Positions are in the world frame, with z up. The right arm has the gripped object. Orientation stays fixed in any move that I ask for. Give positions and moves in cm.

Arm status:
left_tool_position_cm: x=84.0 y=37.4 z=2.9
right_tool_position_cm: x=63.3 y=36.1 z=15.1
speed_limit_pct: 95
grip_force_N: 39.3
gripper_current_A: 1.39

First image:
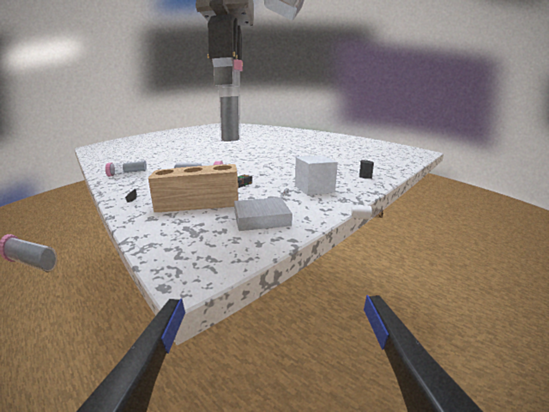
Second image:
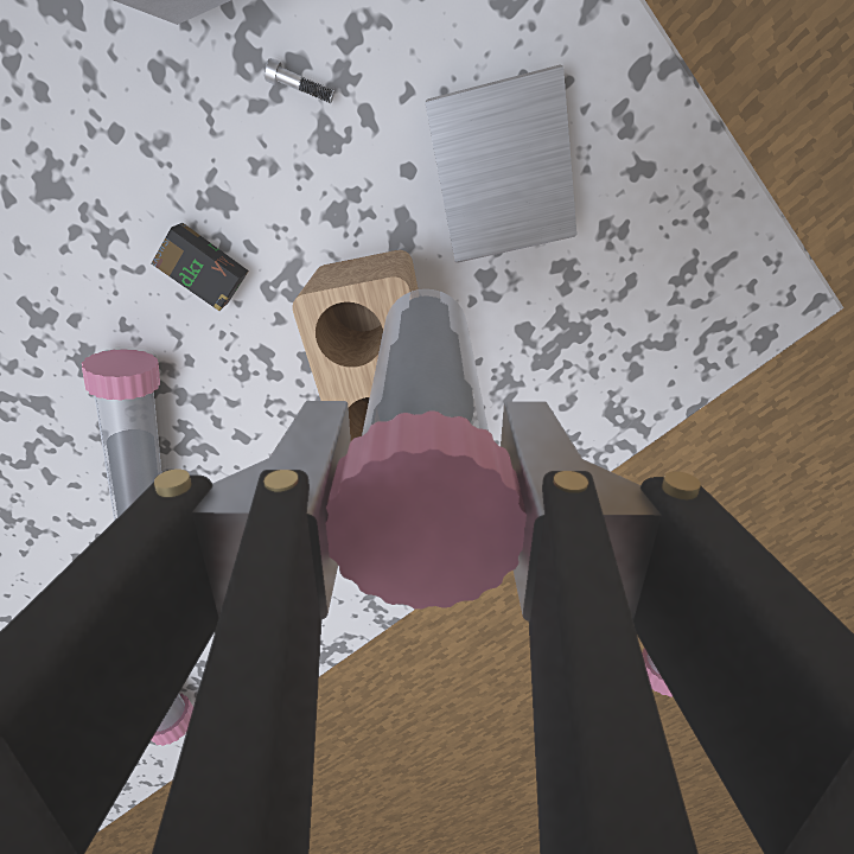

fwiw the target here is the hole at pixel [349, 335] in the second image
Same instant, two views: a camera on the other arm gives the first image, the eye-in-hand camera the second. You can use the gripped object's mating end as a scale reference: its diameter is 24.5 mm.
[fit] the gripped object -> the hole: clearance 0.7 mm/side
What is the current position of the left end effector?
x=84.0 y=37.4 z=2.9
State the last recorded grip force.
39.3 N
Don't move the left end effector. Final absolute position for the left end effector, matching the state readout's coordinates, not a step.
x=84.0 y=37.4 z=2.9
